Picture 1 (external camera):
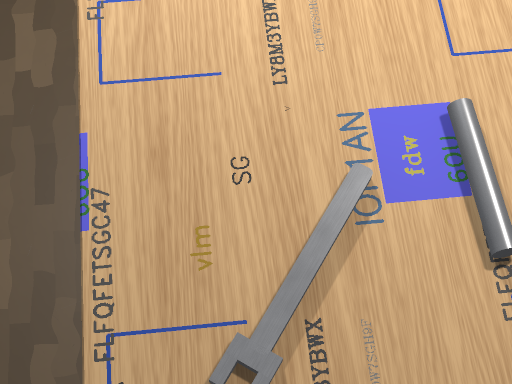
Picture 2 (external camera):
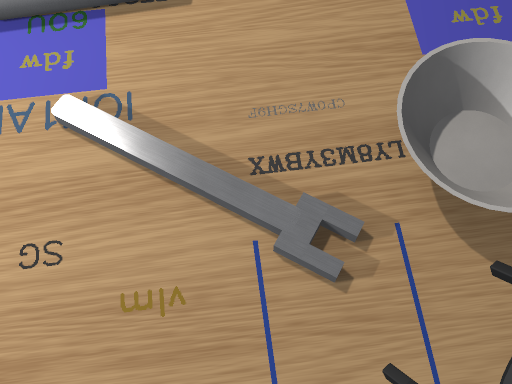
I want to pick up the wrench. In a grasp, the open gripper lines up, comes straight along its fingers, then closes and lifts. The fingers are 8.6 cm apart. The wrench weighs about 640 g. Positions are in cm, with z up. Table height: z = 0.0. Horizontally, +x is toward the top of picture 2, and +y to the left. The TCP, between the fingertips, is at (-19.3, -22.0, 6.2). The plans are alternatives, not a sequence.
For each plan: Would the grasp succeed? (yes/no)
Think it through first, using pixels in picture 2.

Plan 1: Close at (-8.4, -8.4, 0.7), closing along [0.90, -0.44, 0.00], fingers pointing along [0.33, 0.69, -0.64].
Open fingertips: (195, 236) and (247, 143)
Their height above the table: 0.7 cm
Way in: clear.
The fingers overlap it by 1.3 cm from their tips.
Width at the pads: 2.2 cm
Once gripped, the pads press on it head-on.
Weight: about 640 g
Center of mass: (209, 181)
The pads can hold that.
Answer: yes

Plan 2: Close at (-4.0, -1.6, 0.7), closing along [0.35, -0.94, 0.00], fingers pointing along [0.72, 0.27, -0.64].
Open fingertips: (84, 155) and (189, 122)
Their height above the table: 0.7 cm
Way in: clear.
The fingers overlap it by 1.3 cm from their tips.
They meet a corner or a slope.
That's too steep for friction to hold.
Answer: no
